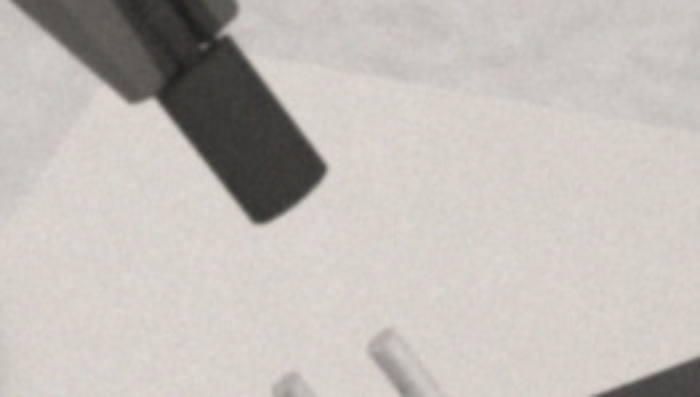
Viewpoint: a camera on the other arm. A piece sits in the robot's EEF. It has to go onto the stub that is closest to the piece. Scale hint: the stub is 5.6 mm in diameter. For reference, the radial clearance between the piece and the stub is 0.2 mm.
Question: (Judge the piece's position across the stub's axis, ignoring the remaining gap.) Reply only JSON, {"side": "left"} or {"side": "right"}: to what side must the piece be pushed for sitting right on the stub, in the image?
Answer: {"side": "left"}
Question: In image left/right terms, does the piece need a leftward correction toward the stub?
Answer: Yes
